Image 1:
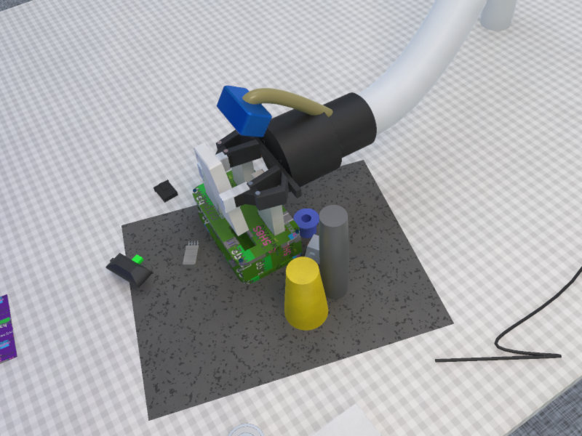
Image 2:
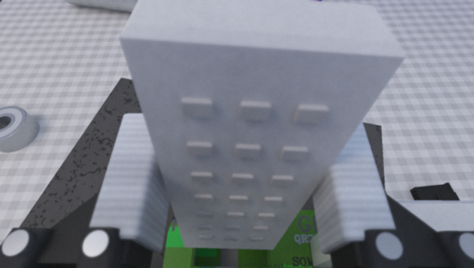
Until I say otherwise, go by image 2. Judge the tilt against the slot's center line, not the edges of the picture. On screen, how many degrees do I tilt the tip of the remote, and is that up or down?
6°, up
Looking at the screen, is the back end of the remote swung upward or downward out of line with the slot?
upward
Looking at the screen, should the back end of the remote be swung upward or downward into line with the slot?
downward
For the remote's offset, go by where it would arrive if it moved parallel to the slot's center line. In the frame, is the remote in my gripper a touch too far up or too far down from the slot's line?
up
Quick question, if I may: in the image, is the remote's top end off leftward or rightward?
It is off 5° rightward.
